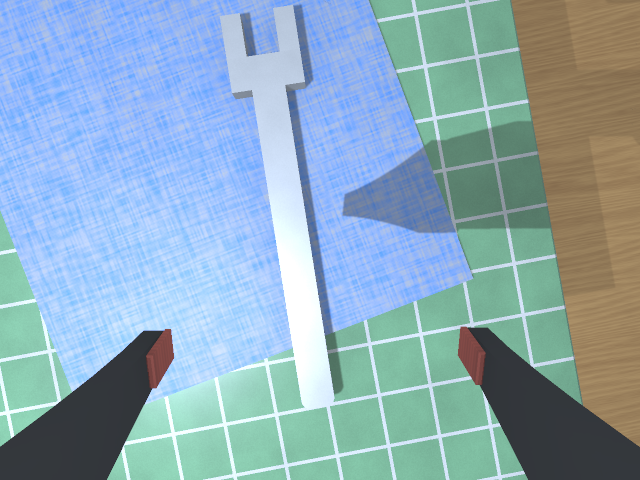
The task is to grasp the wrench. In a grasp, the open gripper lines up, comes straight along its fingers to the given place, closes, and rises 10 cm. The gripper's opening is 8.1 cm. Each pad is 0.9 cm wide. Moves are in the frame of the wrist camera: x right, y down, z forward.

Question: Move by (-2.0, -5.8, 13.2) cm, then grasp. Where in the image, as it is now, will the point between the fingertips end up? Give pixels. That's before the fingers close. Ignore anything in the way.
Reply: (285, 191)

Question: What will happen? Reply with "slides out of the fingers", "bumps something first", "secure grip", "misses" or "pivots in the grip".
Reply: secure grip
